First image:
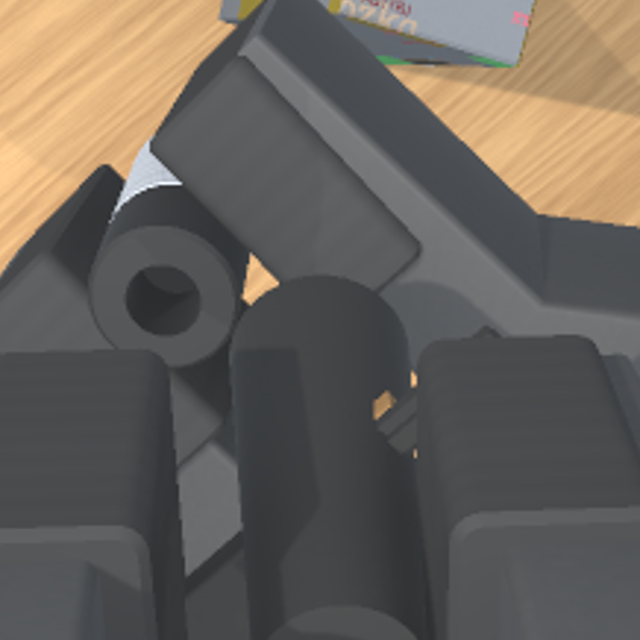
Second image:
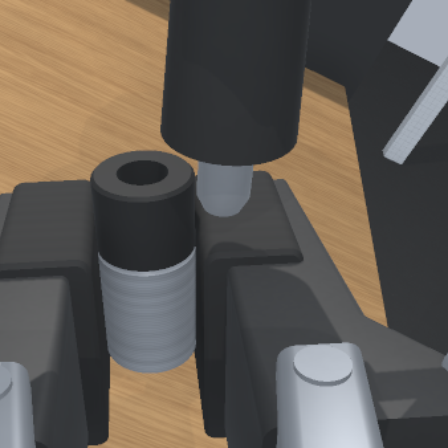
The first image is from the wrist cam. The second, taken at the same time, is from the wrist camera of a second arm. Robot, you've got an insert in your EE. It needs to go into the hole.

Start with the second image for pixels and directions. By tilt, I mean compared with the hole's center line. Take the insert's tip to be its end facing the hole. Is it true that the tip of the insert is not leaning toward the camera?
Yes
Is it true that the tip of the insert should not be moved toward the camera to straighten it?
No
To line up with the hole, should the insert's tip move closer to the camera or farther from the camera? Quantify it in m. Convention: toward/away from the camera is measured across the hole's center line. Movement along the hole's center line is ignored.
farther, 0.0082 m
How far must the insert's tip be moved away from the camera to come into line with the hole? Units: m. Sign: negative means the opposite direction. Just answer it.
+0.0082
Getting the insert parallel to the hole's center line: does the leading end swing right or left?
right
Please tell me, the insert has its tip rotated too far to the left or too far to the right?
Too far to the left.
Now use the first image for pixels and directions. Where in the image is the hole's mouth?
[163, 301]
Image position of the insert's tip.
[316, 313]
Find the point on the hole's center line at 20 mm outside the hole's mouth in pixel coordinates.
[127, 422]
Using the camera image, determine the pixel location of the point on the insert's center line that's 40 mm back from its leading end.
[336, 601]
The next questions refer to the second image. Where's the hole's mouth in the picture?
[142, 172]
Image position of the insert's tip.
[222, 206]
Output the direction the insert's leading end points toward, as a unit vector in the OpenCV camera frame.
[-0.03, 0.75, 0.66]
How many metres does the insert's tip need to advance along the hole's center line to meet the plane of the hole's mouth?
0.0003 m
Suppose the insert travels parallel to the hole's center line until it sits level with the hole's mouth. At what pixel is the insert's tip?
[222, 208]
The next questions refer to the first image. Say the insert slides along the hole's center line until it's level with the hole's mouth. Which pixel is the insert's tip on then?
[316, 311]
